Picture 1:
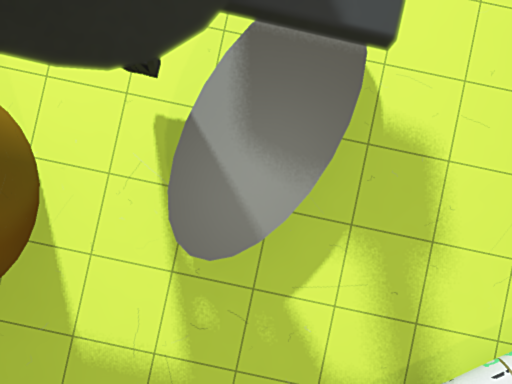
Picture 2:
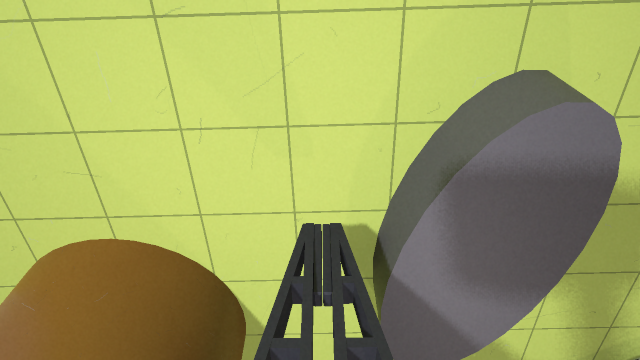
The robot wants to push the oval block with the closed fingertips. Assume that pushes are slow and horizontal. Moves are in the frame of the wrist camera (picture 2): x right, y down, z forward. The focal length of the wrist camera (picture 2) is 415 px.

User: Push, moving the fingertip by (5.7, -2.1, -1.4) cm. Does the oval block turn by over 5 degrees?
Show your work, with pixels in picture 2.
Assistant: The push goes from (322, 229) to (546, 151).
In picture 2, it goes mostly right.
The center of mass is at (470, 239). Projected to the push's height, it's at (476, 252).
The push's line passes above the center of mass.
Pushing right, above the center of mass, turns it clockwise.
Answer: Yes

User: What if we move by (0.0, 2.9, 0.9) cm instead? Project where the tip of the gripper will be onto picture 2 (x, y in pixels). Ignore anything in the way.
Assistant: (321, 321)

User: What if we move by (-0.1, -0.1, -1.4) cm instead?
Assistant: (319, 231)

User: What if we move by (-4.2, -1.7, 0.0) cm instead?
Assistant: (174, 168)
